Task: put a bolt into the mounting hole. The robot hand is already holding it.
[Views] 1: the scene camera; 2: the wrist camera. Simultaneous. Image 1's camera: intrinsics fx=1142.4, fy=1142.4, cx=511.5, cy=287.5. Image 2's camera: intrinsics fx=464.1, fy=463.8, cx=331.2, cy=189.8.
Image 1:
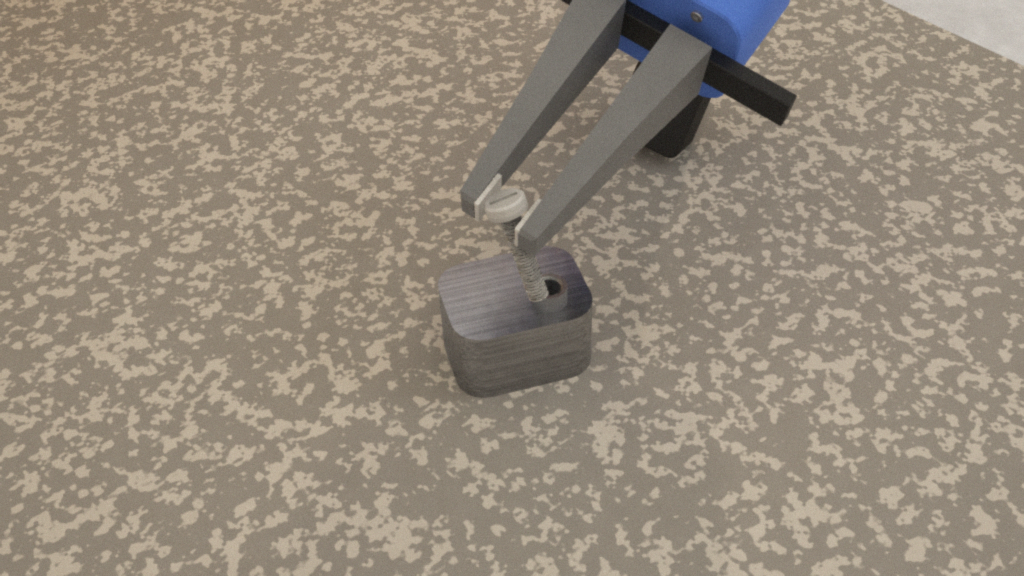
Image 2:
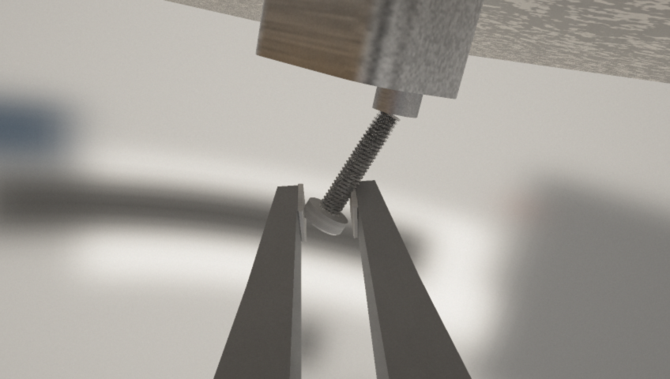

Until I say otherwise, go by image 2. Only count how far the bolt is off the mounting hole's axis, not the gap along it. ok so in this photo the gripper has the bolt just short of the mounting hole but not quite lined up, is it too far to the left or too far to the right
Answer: too far to the left
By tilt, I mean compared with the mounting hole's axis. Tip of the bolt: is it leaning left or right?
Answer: Right.
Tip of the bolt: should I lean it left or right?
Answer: Left.
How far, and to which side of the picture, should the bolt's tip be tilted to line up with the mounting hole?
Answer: 19° to the left
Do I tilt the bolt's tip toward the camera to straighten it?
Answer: Yes.
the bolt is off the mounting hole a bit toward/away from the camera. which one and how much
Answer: away, 8 mm
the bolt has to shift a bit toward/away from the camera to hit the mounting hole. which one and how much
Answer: toward, 8 mm
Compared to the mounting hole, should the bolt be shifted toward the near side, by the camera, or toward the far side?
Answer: Toward the near side, 8 mm.
